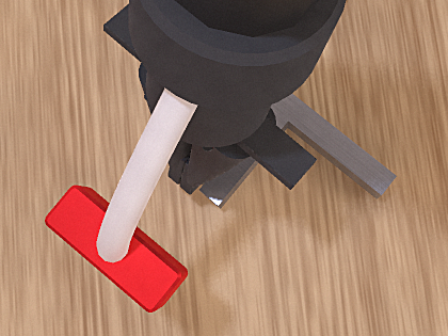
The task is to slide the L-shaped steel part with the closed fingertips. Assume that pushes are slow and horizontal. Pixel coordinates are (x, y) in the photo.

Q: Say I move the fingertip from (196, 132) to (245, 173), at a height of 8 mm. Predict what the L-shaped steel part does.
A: It slides, and turns counterclockwise by about 20° (seen from above).
